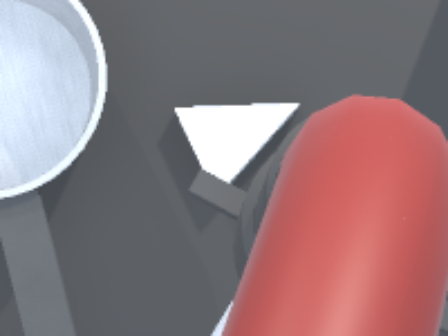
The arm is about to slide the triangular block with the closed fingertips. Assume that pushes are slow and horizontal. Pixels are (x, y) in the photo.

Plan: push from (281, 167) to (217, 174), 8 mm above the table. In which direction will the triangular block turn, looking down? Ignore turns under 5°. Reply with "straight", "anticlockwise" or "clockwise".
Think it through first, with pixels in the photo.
In the photo, it goes mostly left.
The center of mass is at (230, 137).
The push's line passes below the center of mass.
Pushing left, below the center of mass, turns it clockwise.
Answer: clockwise
